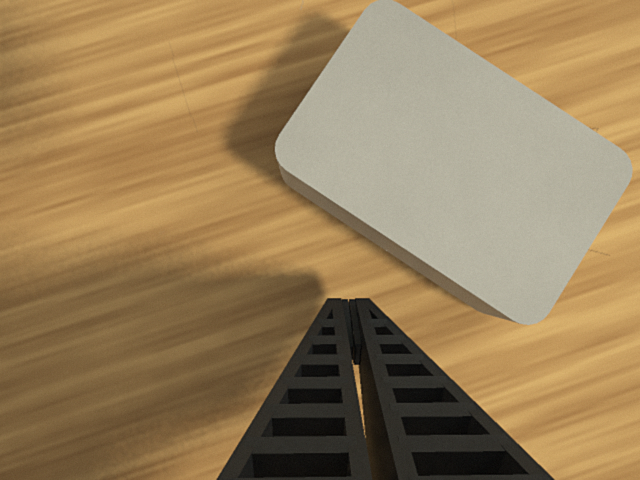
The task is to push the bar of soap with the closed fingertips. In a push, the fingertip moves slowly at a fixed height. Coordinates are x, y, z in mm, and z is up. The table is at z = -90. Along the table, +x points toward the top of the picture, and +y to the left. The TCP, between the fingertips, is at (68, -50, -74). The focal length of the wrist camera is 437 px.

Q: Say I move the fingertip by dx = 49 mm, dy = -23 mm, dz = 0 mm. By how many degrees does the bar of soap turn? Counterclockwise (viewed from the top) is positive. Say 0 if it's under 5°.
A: -20
